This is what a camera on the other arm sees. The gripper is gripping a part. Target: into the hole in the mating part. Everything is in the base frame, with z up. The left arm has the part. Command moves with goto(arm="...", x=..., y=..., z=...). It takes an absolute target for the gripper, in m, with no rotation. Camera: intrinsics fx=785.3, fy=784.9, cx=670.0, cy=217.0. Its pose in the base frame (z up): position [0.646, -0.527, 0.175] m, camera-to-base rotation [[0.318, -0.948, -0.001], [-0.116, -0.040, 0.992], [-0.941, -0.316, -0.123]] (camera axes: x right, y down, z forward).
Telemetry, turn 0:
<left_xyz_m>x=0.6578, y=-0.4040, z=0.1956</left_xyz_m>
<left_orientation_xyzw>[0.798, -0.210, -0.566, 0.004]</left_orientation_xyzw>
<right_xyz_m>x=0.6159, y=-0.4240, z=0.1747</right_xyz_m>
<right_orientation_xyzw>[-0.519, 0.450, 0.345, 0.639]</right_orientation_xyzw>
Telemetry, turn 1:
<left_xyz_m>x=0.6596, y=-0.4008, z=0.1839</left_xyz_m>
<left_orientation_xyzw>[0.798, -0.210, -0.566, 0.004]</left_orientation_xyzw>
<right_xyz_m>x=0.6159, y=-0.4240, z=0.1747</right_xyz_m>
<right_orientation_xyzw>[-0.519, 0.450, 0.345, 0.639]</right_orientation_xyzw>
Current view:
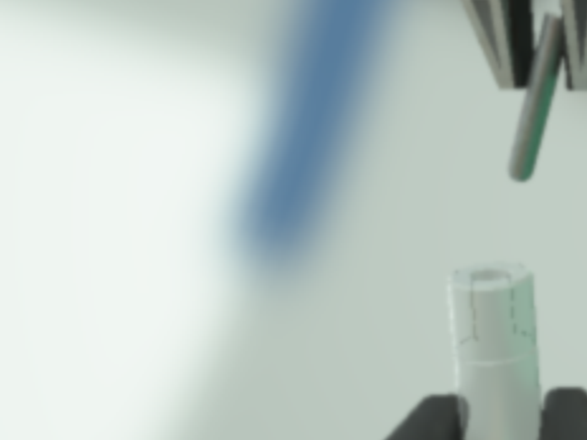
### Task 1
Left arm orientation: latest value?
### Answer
[0.798, -0.210, -0.566, 0.004]

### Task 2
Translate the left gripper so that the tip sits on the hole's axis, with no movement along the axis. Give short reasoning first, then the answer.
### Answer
Now at x=0.6596, y=-0.4008, z=0.1839
Move by x=-0.0078, y=-0.0386, z=-0.0022
x: 0.6596 - 0.0078 = 0.6518
y: -0.4008 - 0.0386 = -0.4394
z: 0.1839 - 0.0022 = 0.1817
Answer: goto(arm="left", x=0.6518, y=-0.4394, z=0.1817)
